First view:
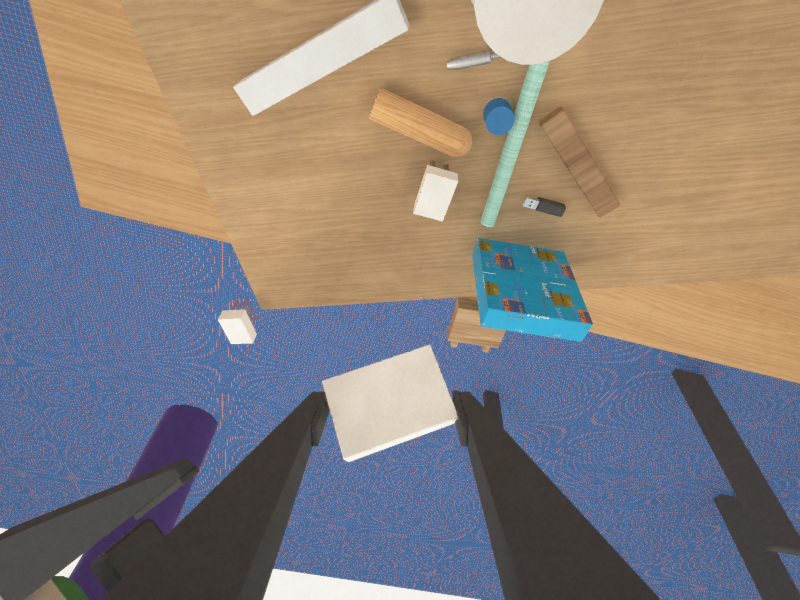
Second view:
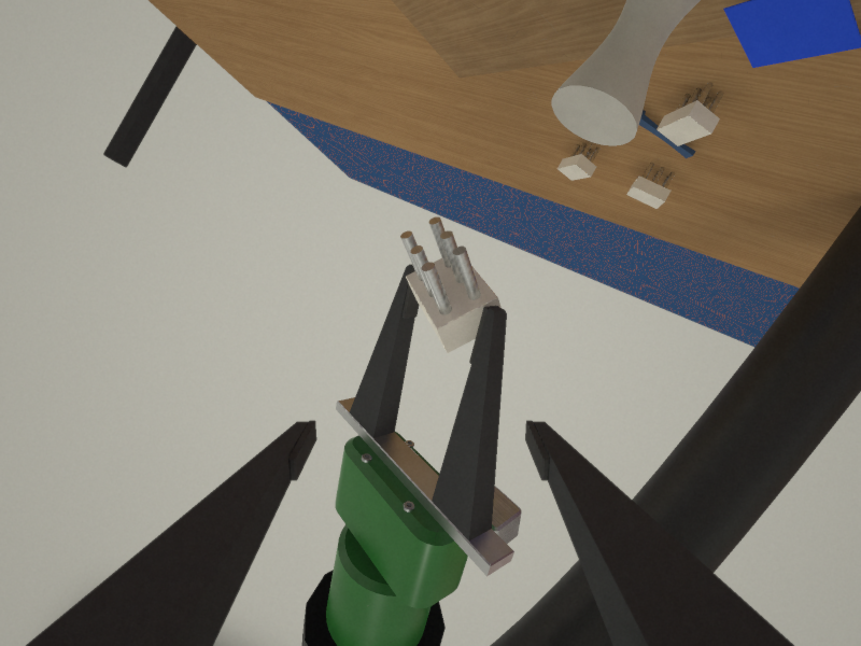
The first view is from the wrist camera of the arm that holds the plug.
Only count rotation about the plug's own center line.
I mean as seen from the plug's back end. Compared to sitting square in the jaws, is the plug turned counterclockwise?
yes
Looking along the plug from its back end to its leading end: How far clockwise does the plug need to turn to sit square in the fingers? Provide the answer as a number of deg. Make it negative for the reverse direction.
19.2
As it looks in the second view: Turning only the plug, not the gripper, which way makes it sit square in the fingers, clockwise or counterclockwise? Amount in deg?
counterclockwise, 19.2°
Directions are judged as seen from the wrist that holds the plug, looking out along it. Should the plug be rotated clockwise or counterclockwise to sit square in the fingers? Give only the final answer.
clockwise
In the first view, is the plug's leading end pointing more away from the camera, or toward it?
away
